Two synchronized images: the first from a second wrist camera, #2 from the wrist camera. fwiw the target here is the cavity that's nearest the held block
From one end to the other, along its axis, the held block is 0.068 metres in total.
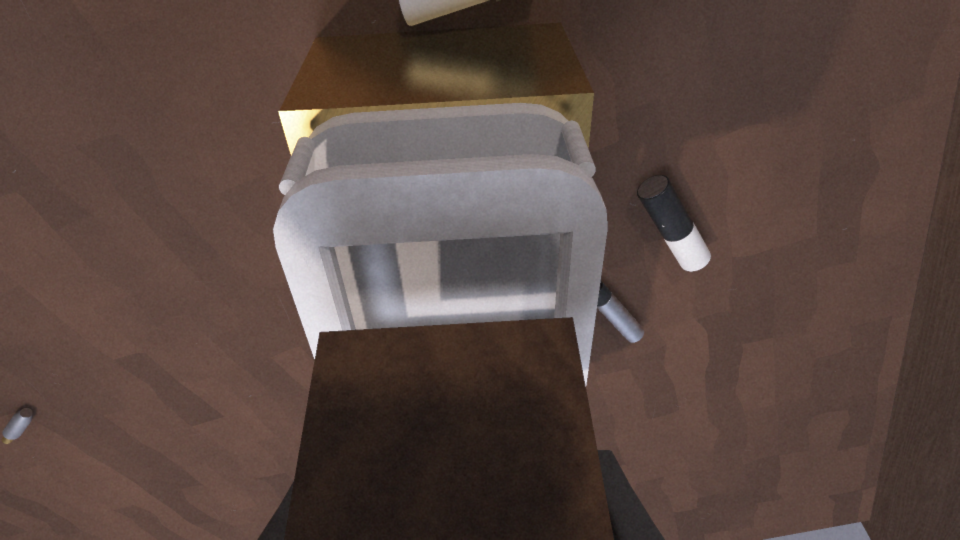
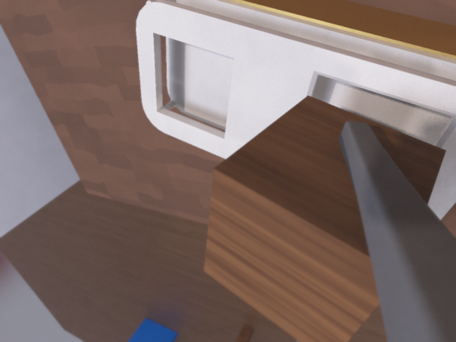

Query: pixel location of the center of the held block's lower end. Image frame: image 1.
(455, 387)
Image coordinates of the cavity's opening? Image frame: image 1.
(454, 327)
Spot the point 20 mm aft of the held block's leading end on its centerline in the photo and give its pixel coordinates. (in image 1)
(456, 461)
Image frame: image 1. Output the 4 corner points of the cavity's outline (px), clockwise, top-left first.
(327, 252), (564, 238), (553, 386), (367, 396)
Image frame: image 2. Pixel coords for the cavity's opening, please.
(356, 149)
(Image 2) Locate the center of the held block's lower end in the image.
(347, 172)
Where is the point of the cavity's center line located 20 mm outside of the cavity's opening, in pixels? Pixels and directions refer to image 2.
(348, 171)
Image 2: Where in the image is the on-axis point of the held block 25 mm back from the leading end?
(326, 202)
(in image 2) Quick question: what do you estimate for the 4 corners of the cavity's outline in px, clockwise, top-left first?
(316, 75), (455, 118), (391, 213), (287, 170)
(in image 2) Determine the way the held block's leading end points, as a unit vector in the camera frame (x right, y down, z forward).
[0.59, -0.48, 0.65]
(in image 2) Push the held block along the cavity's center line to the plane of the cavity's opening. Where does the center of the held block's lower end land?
(356, 149)
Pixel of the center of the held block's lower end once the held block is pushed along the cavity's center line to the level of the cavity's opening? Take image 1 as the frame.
(454, 327)
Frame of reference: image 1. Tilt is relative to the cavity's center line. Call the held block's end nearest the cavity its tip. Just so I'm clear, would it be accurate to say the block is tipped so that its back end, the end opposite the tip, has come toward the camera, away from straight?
No
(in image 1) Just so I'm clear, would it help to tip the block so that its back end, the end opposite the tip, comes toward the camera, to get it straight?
Yes
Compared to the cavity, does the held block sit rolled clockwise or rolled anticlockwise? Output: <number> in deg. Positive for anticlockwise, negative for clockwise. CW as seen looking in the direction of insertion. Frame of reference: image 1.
1
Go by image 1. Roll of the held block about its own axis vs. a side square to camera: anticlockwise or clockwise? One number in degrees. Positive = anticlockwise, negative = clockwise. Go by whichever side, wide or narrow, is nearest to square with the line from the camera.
4
